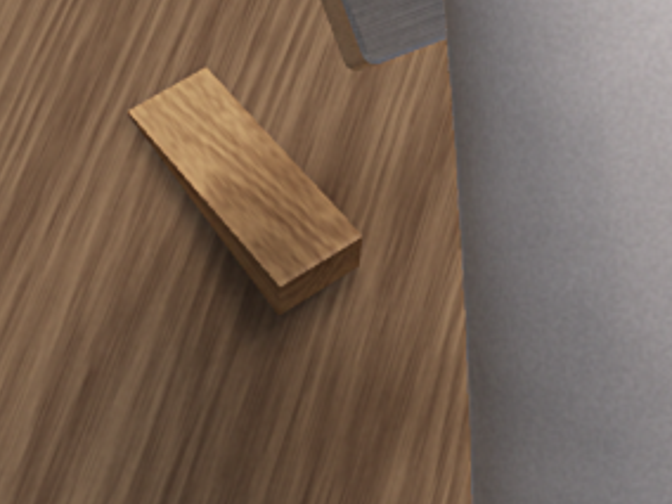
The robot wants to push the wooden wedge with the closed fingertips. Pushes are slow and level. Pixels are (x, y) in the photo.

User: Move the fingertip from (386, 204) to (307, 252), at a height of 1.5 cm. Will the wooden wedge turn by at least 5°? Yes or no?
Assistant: Yes

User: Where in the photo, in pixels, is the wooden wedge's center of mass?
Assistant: (261, 204)

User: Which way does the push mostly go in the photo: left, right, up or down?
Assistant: left
